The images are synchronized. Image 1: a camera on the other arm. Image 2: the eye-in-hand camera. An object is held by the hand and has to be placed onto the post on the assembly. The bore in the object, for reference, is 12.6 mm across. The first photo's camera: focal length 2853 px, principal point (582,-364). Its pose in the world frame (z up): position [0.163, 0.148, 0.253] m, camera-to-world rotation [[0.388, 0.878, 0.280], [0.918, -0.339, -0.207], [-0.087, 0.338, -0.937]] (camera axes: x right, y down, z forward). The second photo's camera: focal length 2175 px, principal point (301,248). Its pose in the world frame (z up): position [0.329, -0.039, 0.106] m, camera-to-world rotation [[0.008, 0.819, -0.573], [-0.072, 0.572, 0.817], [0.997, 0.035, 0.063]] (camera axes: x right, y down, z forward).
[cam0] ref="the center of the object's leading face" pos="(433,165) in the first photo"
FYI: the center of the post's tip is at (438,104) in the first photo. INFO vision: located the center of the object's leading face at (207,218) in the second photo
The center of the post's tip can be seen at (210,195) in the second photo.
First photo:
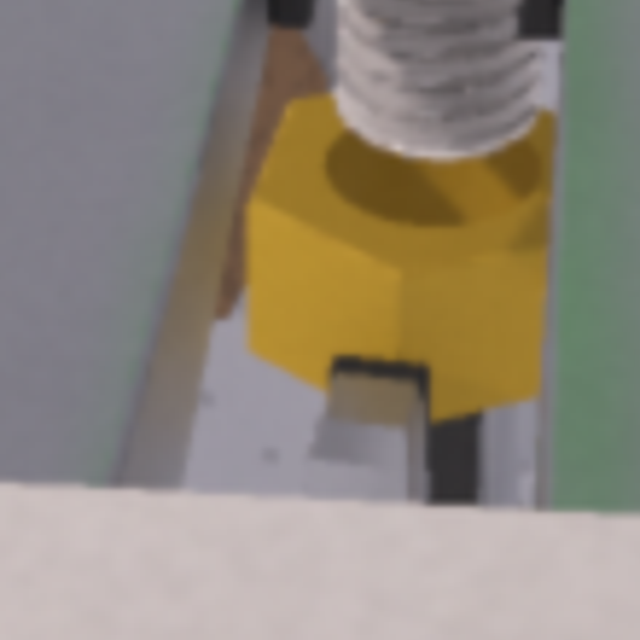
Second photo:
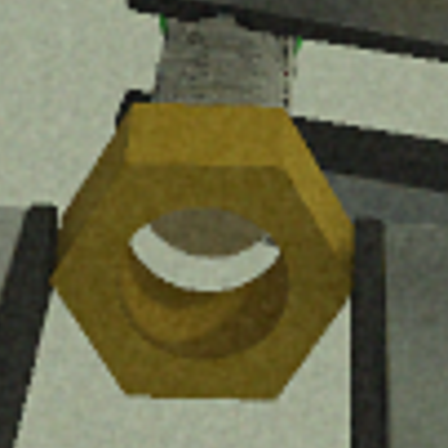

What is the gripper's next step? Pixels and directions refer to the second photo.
It's lined up and straight, so slide it straight on.
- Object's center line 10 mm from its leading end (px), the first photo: (426,310)
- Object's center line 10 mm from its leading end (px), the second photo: (202,283)
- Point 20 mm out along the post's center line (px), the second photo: (193,328)
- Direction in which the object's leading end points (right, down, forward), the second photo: [-0.01, -0.48, 0.88]
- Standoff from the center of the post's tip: 0.0041 m
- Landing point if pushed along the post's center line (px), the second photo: (210,193)
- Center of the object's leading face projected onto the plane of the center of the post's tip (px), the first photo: (435,104)
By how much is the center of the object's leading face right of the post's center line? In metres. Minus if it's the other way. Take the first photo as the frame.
-0.0002
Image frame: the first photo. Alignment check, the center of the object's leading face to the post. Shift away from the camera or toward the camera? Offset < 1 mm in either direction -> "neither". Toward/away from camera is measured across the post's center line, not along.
neither
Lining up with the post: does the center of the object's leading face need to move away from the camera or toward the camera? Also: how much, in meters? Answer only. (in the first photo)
0.0000 m
